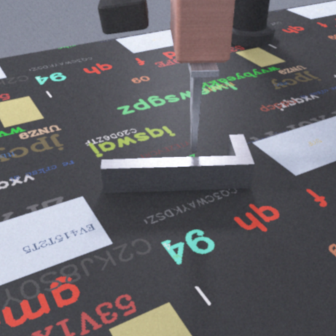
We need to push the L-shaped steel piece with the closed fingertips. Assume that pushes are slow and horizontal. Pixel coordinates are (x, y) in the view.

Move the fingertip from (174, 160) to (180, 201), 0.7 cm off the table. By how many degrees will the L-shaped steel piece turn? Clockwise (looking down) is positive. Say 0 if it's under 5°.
-29
